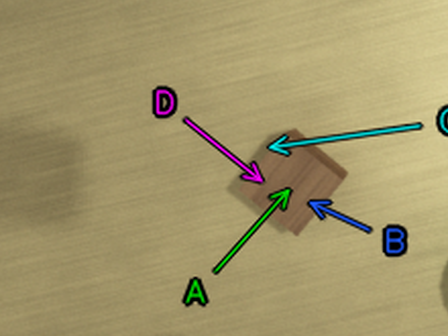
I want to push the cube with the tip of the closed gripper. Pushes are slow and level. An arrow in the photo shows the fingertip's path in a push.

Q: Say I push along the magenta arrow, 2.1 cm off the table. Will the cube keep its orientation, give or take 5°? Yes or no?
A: No
